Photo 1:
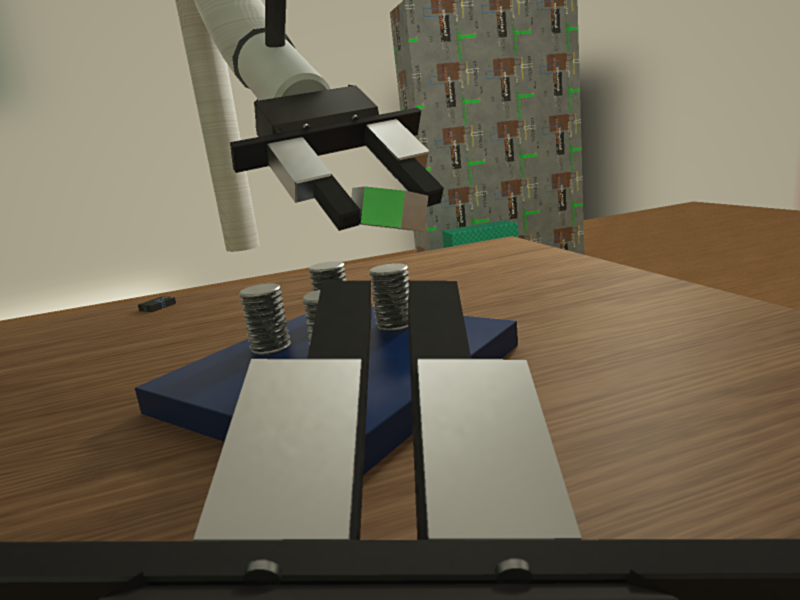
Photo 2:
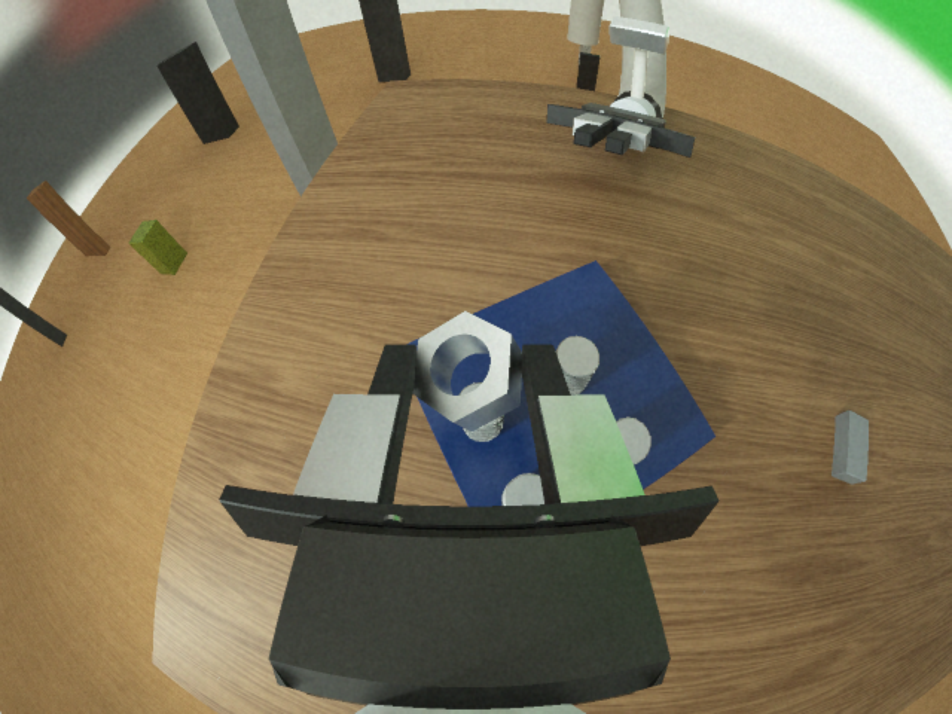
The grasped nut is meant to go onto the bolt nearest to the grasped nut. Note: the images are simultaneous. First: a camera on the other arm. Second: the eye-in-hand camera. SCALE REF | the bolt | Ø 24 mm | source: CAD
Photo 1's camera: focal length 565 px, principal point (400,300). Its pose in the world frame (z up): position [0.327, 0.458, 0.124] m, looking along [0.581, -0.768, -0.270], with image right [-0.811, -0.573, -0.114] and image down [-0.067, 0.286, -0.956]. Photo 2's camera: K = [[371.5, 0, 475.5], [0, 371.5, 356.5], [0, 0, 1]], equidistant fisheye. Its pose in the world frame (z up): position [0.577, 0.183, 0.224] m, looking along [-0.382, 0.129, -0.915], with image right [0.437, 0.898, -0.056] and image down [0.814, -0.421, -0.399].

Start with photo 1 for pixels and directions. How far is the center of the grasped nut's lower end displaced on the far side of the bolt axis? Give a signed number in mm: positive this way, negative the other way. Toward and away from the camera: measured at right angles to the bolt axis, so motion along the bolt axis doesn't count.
-3.4
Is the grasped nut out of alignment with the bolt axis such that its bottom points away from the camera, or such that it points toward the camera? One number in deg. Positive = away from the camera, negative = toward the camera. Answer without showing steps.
-9
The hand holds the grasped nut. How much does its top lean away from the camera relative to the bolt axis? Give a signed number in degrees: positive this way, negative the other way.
+9
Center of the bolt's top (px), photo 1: (388,267)
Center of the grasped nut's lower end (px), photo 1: (386,227)
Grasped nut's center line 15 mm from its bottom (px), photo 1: (388,201)
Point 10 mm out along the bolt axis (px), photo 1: (386,251)
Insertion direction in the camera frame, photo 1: [0.11, 0.96, 0.27]
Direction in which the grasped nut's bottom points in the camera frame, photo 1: [-0.11, 0.99, 0.11]
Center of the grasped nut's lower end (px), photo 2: (477,379)
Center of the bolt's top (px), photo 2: (479,404)
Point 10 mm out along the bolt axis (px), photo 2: (478,398)
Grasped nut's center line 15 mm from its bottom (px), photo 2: (464,368)
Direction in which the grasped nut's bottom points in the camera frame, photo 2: [0.33, 0.34, 0.88]
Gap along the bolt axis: 24.6 mm
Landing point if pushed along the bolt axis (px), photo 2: (479,397)
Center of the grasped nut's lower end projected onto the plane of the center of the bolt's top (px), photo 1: (391,268)
